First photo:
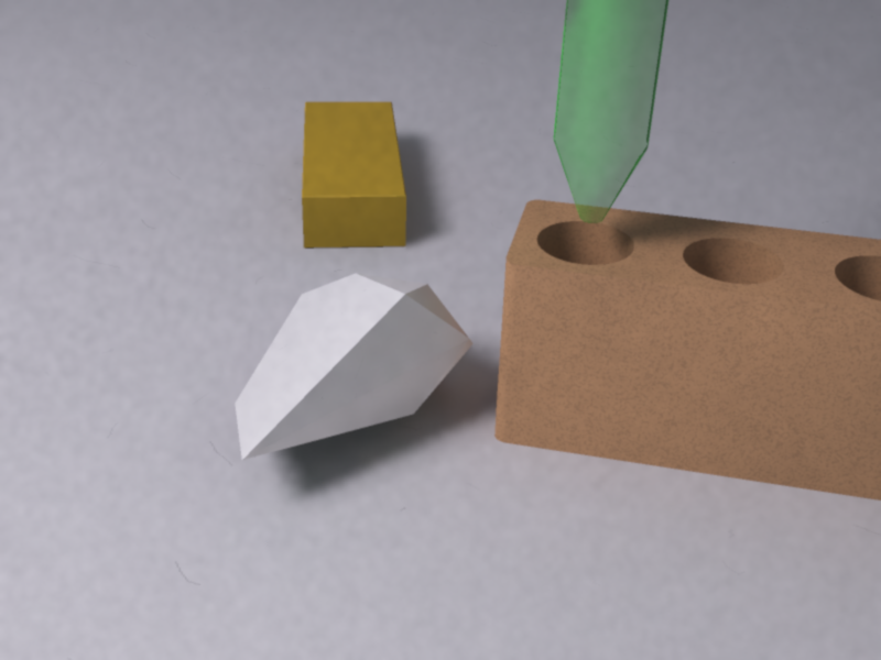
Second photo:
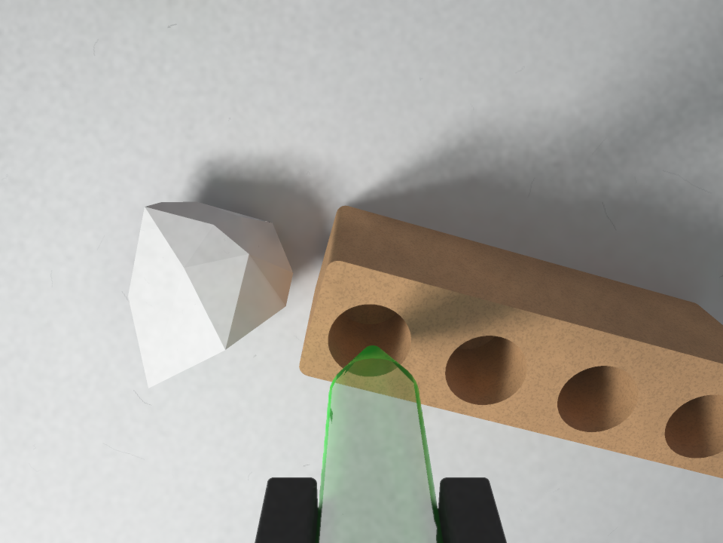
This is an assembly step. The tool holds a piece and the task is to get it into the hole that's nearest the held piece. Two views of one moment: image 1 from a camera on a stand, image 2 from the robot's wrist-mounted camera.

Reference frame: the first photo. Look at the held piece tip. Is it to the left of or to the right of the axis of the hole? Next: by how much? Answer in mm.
1.0 mm right
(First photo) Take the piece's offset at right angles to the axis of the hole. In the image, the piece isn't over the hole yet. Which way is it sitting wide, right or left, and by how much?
Right, 1.0 mm
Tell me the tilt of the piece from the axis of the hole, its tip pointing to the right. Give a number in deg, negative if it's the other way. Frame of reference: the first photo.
-1
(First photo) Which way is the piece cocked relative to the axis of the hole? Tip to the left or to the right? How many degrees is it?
1° left
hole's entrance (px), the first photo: (585, 242)
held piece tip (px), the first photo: (591, 218)
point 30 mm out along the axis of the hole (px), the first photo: (595, 144)
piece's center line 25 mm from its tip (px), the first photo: (601, 135)
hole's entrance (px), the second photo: (369, 341)
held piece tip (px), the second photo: (372, 354)
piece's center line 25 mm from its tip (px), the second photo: (374, 401)
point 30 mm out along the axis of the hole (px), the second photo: (369, 394)
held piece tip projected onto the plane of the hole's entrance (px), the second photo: (372, 342)
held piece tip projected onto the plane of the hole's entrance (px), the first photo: (588, 242)
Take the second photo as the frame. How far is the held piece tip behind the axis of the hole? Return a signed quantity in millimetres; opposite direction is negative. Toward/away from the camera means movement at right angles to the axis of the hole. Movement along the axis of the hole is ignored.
0.2
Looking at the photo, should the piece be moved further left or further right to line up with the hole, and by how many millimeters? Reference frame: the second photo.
Further left, 0.9 mm
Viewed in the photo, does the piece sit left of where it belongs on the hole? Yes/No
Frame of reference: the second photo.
No
